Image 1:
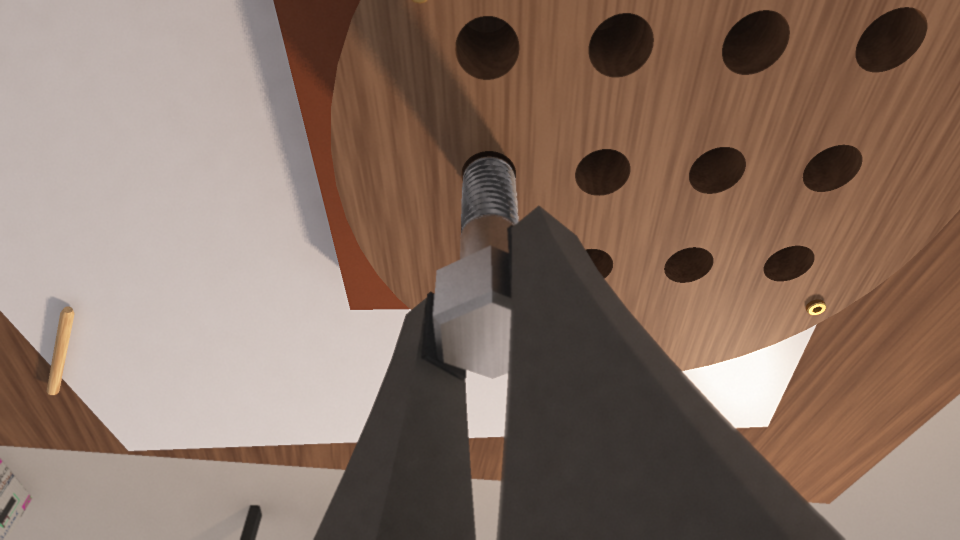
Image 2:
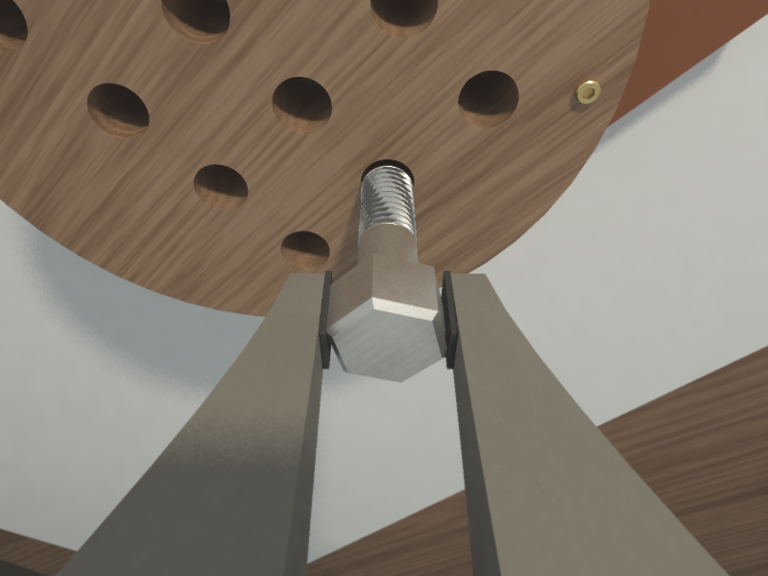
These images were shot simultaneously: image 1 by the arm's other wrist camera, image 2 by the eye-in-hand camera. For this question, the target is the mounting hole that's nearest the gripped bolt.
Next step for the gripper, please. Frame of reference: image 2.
It's lined up and straight, so guide it straight in.
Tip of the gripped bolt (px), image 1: [488, 178]
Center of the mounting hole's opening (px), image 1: [488, 175]
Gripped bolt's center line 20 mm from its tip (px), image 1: [490, 233]
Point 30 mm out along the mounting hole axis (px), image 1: [490, 262]
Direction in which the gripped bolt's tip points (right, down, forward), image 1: [0.00, -0.67, 0.74]
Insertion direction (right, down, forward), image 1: [0.00, -0.67, 0.74]
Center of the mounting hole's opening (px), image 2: [387, 183]
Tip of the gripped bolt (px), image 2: [387, 186]
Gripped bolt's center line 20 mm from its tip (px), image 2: [387, 241]
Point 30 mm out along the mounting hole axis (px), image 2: [388, 268]
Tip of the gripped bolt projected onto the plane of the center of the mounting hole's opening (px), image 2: [387, 183]
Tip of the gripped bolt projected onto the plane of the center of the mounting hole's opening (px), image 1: [488, 174]

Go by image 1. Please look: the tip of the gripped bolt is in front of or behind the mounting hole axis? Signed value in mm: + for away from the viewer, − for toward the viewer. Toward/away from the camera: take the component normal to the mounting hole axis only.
-0.1
